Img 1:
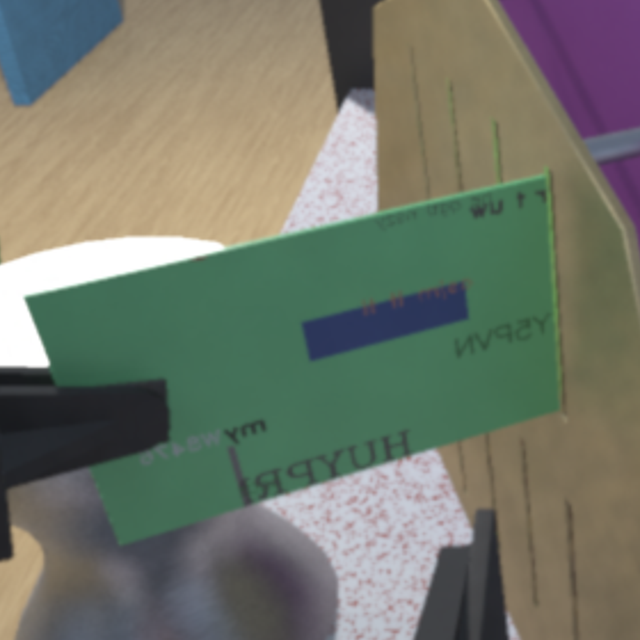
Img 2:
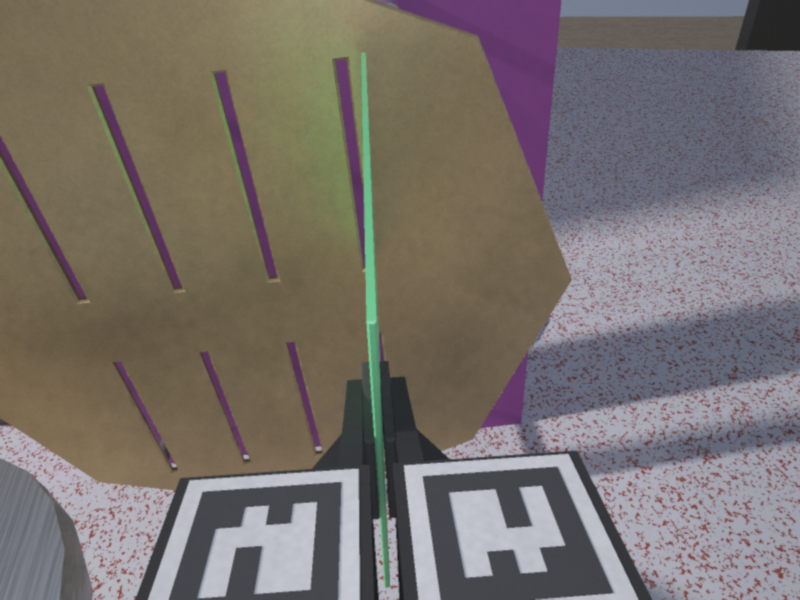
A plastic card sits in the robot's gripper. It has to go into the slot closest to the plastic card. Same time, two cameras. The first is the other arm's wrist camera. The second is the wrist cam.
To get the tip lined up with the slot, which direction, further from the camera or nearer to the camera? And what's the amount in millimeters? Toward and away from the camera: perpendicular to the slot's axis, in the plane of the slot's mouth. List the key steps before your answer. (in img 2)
Img 2: tip at (369, 169), slot at (356, 178)
Img 1: tip at (553, 300), slot at (556, 302)
Let g be the gap along the axis, d the offset away from img 2's camera, and s the offset to the right in img 2
s ≈ 3.4 mm
In img 2 it looks -1.8 mm out along the axis: 0.43 g + 0.9 d - 0.02 s = -1.8
In img 1 it looks 0.5 mm out along the axis: 0.94 g + 0.19 d - 0.27 s = 0.5
Solving: g = 2.1 mm, d = -2.9 mm
So: Further, 2.9 mm
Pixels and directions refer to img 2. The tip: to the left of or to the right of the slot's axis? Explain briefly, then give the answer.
Tip at (369, 169), slot at (356, 178)
Gap along the axis ≈ 2.1 mm
Pushed straight in, it lands at (369, 166)
Its miss has a component of 13.7 px to the right
Scale that way ≈ 4.07 px/mm
Offset = 13.7 / 4.07 = 3.4 mm
So: Right
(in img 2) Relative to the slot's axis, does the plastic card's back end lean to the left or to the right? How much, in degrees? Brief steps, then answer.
Tip at (369, 169)
50 mm back along its center line: (374, 300)
If it were straight, that would be at (382, 295)
The difference has a component of 8.2 px to the left
At about 5.84 px/mm, that's 8.2 / 5.84 = 1.4 mm
Its back end leans asin(1.4 / 50) = 2° that way, so its tip points to the right
So: Left, 2°
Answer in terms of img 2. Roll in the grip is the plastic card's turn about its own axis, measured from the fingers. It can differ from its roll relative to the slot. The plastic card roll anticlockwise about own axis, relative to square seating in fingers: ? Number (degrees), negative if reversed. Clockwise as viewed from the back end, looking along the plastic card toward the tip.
0
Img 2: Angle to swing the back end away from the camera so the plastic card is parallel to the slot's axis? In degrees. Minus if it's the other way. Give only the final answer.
-1
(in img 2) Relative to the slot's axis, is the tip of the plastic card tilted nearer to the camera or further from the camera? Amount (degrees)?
Nearer, 1°
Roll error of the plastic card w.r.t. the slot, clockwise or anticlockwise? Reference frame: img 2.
Clockwise
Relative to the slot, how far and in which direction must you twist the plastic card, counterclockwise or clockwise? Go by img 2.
Twist it 3° counterclockwise.
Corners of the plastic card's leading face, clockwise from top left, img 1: (545, 181), (547, 183), (560, 405), (558, 402)
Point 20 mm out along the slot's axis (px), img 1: (460, 328)
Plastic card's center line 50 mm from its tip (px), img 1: (292, 371)
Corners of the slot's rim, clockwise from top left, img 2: (335, 61), (346, 60), (372, 269), (363, 270)
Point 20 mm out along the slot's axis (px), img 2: (358, 218)
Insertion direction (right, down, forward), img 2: [-0.07, -0.61, 0.79]
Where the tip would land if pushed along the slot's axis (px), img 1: (562, 298)
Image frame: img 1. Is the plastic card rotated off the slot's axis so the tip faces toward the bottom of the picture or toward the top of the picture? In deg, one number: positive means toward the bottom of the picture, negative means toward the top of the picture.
0
